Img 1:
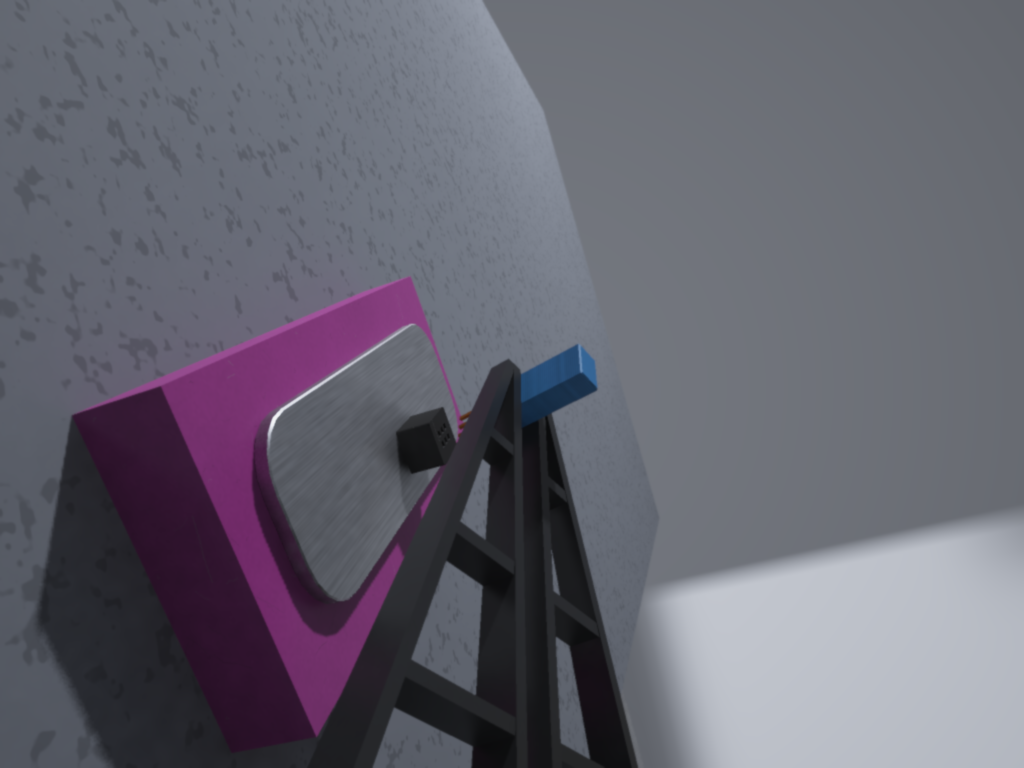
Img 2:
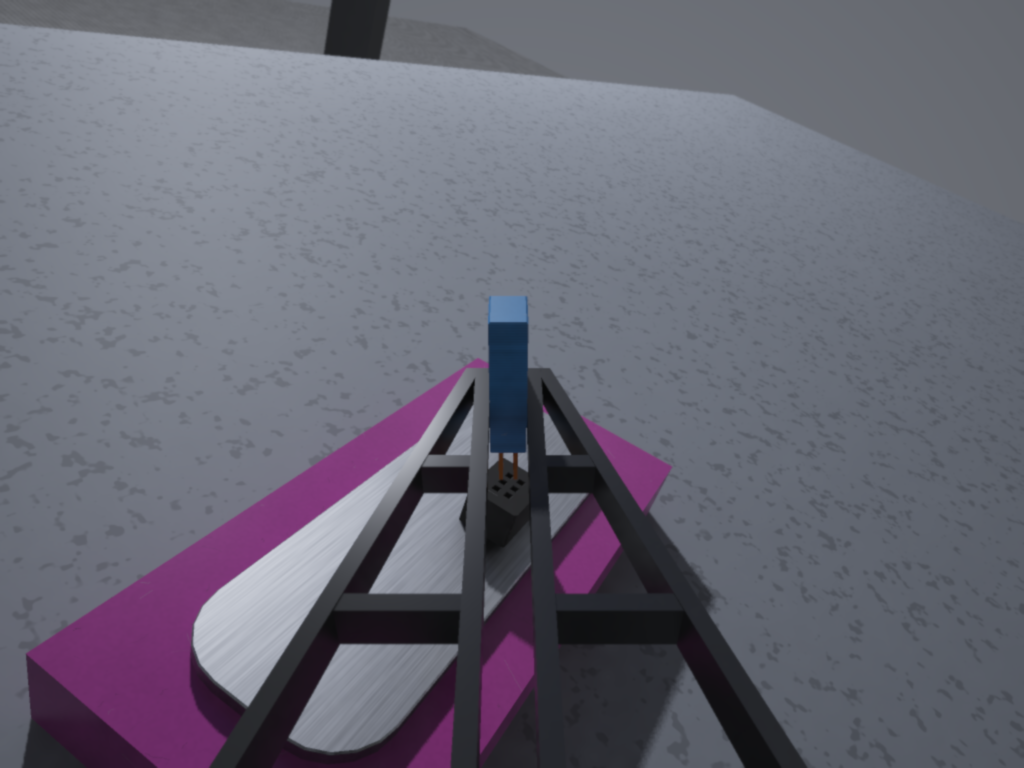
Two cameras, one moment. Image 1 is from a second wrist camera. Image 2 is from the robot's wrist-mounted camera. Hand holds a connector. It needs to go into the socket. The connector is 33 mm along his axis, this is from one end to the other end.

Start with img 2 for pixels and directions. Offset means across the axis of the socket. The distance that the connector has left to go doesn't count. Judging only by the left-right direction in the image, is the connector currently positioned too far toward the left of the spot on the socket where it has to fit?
Yes
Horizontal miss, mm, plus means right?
-1.2 mm
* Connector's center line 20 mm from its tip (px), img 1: (537, 392)
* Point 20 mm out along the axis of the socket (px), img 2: (541, 399)
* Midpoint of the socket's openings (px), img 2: (508, 485)
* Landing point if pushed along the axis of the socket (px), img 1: (440, 437)
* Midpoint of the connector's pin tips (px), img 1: (463, 430)
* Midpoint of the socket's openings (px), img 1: (444, 435)
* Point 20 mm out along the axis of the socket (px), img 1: (527, 411)
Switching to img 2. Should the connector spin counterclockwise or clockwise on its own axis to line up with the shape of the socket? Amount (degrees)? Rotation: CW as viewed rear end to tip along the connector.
30° clockwise
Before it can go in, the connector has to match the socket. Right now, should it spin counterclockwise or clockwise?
clockwise
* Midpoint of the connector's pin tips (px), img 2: (508, 468)
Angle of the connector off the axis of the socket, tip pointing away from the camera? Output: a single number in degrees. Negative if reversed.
6
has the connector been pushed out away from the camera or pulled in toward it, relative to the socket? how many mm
pulled in toward the camera, 2.5 mm
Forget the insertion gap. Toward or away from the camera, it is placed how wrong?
Too much toward the camera
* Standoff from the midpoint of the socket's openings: 5.5 mm
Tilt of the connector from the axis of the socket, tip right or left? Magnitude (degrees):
15° right
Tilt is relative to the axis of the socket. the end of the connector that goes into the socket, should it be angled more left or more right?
left
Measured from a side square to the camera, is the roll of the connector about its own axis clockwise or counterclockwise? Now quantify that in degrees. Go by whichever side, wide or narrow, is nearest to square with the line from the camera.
0°
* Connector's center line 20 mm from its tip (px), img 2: (508, 376)
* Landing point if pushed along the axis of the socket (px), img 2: (499, 491)
